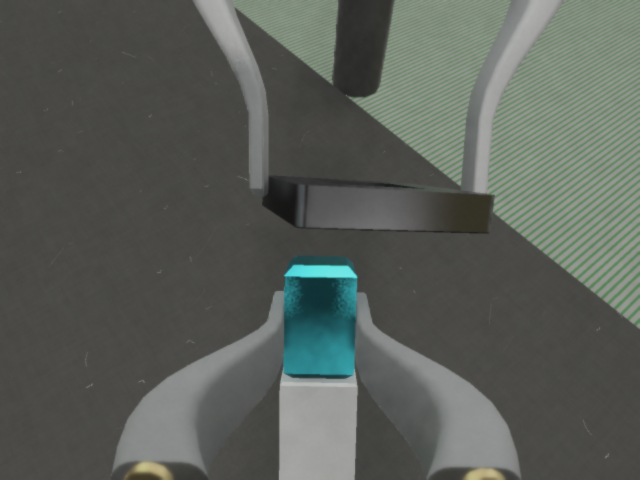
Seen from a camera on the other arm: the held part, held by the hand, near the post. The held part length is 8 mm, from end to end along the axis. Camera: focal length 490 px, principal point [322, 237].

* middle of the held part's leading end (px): [363, 218]
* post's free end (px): [321, 260]
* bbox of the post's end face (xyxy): [293, 255, 348, 266]
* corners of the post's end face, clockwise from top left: [296, 255], [345, 256], [348, 266], [293, 265]
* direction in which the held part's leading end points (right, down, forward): [-0.07, 0.99, 0.15]
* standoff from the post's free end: 10.1 mm
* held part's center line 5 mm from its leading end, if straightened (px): [364, 196]
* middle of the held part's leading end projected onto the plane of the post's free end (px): [362, 260]
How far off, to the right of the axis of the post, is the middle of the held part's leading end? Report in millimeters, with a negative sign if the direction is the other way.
9.6
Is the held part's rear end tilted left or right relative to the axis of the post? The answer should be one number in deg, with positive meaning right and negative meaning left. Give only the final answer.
3
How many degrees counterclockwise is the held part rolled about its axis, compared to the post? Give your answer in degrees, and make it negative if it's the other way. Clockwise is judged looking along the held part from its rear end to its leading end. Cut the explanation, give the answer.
16
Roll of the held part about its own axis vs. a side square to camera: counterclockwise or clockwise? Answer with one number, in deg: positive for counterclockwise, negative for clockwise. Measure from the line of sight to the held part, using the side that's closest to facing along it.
21
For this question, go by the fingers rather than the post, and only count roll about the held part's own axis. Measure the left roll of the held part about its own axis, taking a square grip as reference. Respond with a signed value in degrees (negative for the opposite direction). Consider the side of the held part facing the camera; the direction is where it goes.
-16
